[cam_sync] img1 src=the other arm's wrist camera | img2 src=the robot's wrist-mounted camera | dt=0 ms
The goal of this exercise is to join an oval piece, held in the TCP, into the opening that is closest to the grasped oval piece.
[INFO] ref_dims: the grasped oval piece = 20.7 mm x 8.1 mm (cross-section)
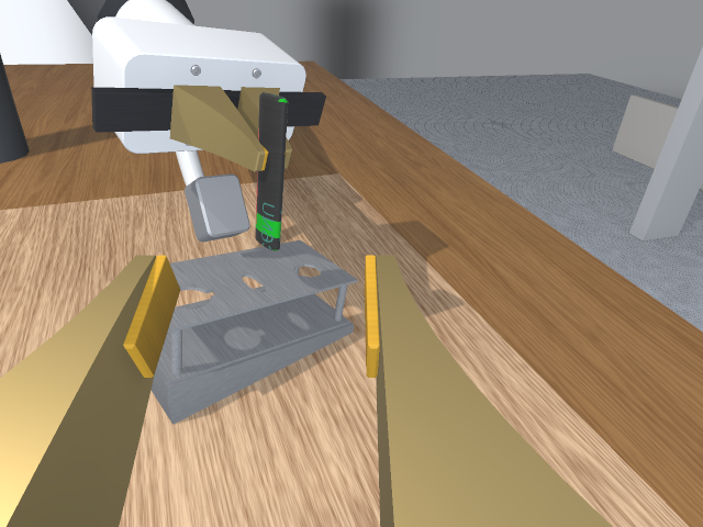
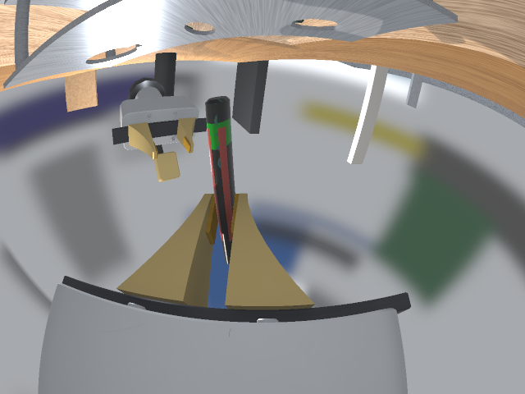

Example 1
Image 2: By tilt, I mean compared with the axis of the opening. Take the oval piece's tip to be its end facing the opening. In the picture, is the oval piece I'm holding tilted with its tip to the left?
No
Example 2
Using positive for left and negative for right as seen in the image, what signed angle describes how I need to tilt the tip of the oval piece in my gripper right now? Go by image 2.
2°
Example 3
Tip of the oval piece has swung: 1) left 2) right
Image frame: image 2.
2
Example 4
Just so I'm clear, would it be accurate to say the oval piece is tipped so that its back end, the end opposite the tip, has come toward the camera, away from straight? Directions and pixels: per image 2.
Yes
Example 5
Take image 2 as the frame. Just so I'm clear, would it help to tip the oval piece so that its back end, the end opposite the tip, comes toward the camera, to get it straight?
No
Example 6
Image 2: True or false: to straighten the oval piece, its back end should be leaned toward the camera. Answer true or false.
false
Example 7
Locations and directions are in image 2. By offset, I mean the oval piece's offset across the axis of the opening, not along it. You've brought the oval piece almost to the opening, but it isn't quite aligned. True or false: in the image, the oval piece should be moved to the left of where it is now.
True
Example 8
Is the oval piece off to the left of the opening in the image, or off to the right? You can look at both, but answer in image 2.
It's off to the right.
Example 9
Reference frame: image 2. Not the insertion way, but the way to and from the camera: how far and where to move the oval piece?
4.2 mm closer to the camera
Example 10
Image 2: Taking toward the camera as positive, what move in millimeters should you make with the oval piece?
4.2 mm
